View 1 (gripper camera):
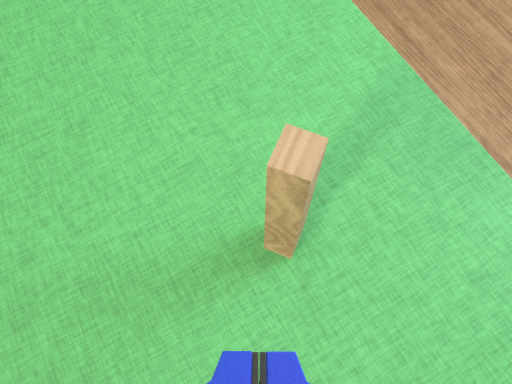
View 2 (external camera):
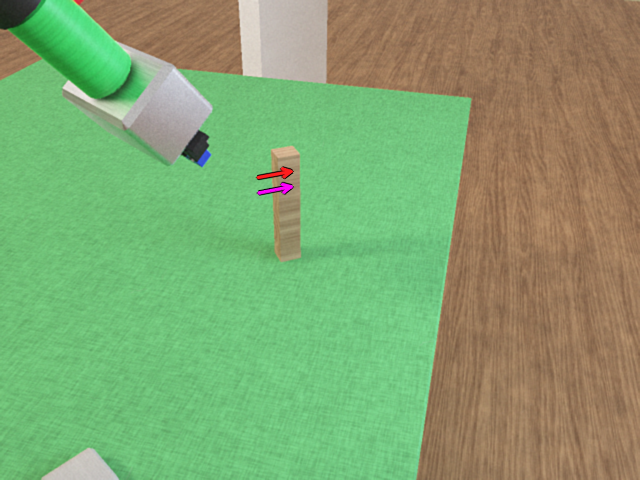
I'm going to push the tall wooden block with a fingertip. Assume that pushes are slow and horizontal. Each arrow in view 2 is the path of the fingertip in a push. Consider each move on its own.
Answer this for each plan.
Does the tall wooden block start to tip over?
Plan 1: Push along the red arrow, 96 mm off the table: Yes.
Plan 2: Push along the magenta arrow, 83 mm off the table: Yes.
